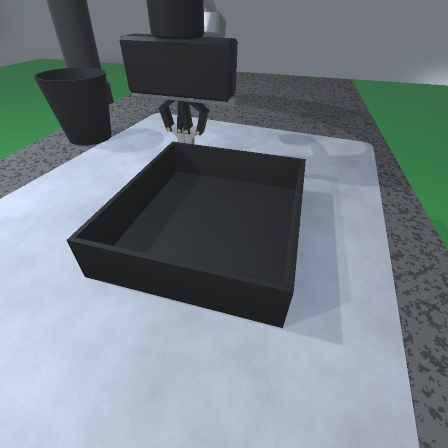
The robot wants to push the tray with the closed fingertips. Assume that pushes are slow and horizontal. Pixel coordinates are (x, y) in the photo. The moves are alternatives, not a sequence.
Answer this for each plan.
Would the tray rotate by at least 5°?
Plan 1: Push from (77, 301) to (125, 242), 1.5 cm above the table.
Yes
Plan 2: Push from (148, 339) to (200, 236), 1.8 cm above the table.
No
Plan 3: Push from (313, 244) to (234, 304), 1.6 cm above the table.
Yes
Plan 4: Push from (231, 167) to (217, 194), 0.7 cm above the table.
No
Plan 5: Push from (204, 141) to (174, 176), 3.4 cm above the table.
Yes
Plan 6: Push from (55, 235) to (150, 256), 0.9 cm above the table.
Yes
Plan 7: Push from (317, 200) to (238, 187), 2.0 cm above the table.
Yes
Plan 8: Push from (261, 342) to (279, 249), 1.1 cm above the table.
Yes
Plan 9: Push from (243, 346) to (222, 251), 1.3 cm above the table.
No
